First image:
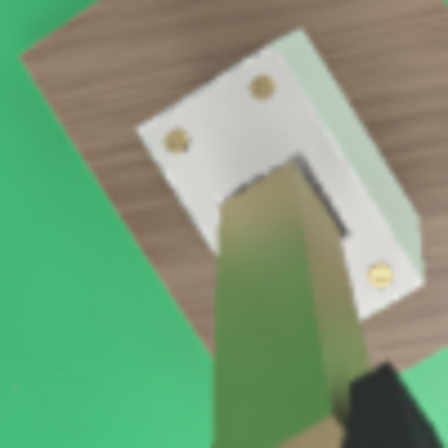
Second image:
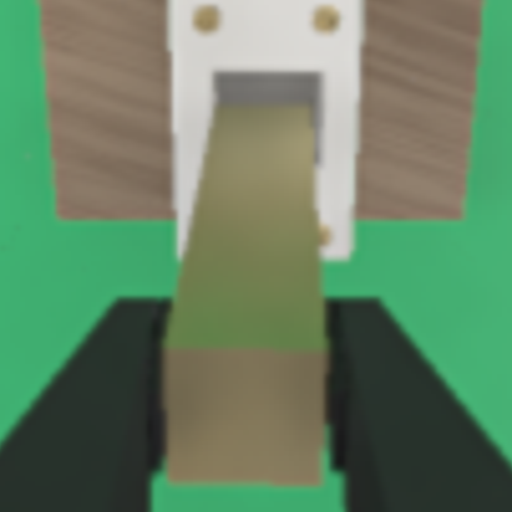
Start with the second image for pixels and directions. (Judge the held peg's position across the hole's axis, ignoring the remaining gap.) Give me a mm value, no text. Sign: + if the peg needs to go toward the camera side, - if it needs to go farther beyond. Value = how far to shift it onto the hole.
1.4

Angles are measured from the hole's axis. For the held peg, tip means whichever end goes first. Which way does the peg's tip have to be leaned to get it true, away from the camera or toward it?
Toward
